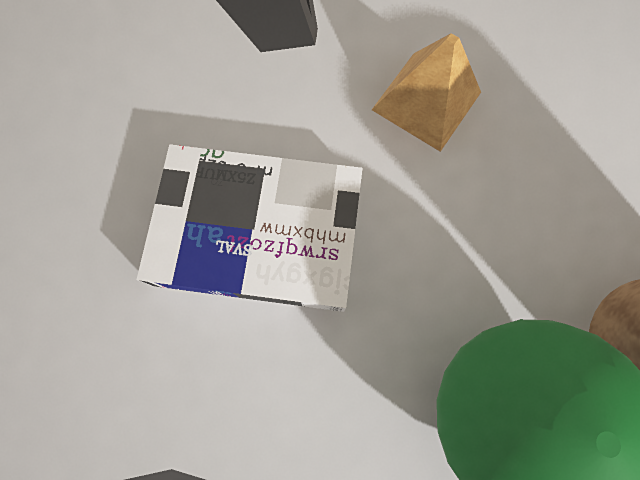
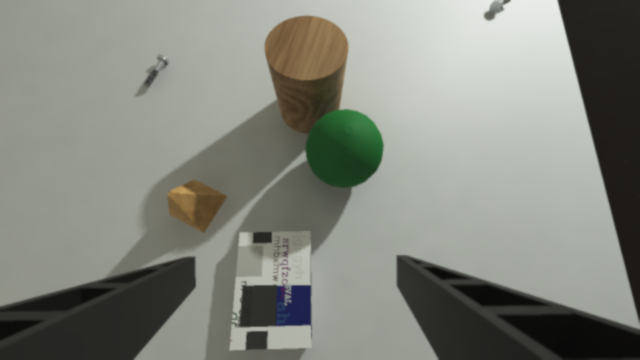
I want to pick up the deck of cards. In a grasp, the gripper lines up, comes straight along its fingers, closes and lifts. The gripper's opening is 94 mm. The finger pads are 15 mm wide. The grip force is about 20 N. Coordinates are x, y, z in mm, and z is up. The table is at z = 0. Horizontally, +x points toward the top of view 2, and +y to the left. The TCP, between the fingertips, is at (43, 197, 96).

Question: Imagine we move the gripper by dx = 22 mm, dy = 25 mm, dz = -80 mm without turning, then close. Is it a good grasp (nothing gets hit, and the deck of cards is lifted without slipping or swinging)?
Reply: Yes

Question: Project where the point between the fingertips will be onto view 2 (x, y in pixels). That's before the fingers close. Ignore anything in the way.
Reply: (276, 235)

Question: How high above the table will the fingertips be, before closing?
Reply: 15 mm

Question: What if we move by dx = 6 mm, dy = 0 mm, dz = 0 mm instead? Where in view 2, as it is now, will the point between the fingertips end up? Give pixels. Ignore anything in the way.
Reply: (296, 258)

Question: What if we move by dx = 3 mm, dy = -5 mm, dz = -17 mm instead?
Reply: (308, 262)

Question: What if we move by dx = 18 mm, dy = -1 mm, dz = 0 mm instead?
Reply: (298, 231)

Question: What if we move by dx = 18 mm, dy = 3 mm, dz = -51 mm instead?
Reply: (299, 238)
